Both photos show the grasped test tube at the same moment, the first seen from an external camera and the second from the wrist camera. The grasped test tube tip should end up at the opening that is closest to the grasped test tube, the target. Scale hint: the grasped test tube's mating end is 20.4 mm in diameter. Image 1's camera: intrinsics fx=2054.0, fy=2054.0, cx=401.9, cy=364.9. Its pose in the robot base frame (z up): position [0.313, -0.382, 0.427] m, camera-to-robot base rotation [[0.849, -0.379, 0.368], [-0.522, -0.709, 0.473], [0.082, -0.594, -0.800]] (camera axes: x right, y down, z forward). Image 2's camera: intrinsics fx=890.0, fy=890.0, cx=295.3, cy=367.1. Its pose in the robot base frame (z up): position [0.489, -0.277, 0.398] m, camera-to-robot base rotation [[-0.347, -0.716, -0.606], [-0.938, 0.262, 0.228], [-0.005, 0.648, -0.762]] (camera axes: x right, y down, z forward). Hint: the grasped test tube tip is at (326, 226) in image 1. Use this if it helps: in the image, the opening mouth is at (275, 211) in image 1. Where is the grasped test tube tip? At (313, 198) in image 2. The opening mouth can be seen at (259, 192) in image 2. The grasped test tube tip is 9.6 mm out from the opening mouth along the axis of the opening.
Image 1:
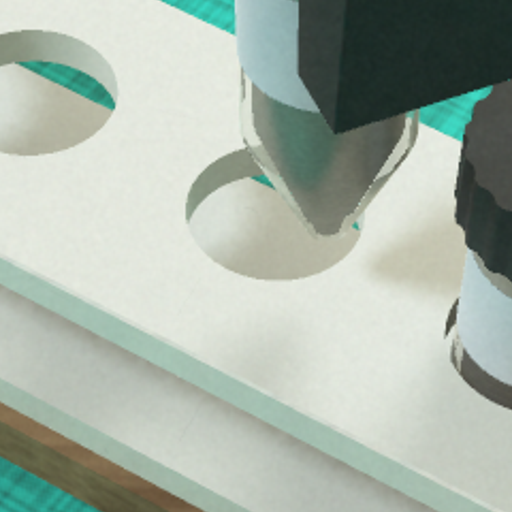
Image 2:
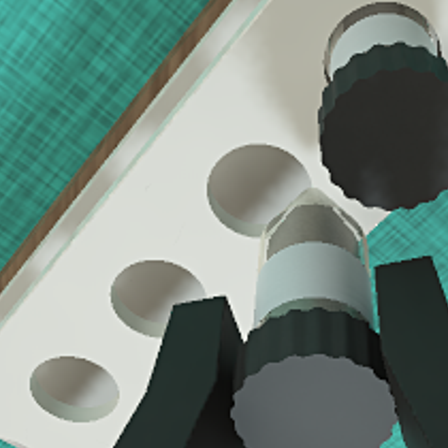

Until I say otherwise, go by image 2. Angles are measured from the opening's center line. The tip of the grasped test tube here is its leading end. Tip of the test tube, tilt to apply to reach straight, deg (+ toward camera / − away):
-2°
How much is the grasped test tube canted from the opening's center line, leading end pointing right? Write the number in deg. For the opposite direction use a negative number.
0
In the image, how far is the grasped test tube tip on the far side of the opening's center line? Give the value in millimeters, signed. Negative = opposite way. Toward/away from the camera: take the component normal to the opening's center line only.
-4.5
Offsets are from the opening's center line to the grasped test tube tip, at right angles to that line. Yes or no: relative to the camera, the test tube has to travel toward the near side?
No
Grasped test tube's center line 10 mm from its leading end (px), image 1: (328, 170)
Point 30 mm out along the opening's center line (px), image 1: (283, 40)
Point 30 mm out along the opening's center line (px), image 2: (254, 272)
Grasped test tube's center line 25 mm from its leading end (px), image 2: (313, 272)
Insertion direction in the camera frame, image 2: [0.00, -0.65, 0.76]
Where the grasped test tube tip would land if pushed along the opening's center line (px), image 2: (312, 175)
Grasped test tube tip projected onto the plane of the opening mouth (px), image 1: (322, 276)
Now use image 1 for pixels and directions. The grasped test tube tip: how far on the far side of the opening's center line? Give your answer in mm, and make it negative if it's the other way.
-10.1
